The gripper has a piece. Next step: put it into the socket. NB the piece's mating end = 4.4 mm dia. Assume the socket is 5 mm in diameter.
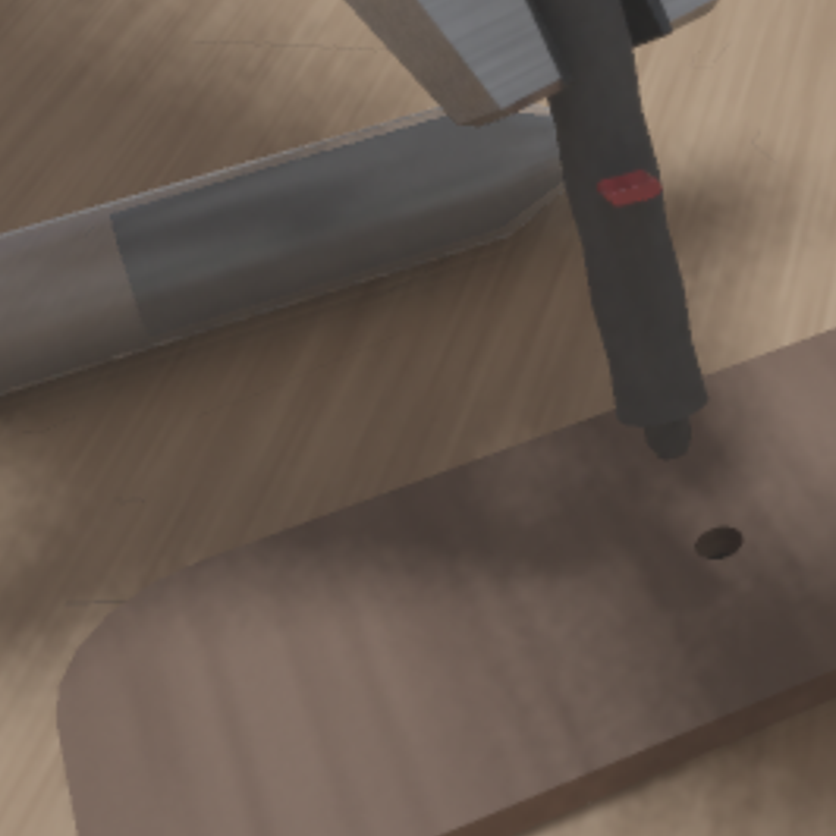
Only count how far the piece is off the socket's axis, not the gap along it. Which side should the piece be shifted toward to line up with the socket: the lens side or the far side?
the far side
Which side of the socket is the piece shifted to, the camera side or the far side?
The camera side, 8 mm.
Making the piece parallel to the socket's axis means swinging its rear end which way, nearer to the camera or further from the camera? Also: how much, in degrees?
16 degrees nearer
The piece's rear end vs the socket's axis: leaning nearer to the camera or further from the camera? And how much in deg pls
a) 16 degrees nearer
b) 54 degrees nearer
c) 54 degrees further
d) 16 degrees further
d
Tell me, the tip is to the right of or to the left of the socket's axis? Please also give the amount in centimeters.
0.3 cm left
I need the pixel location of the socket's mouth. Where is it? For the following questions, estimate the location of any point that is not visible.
(719, 543)
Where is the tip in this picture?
(672, 453)
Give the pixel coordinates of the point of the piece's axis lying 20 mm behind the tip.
(629, 257)
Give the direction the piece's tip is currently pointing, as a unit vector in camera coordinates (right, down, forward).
[0.17, 0.95, 0.27]
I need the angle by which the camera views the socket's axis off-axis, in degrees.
50
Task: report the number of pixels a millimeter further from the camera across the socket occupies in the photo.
6.3
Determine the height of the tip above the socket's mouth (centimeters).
1.9
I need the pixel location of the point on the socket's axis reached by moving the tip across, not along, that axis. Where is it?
(689, 401)
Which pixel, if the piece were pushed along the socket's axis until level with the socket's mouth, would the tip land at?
(704, 597)
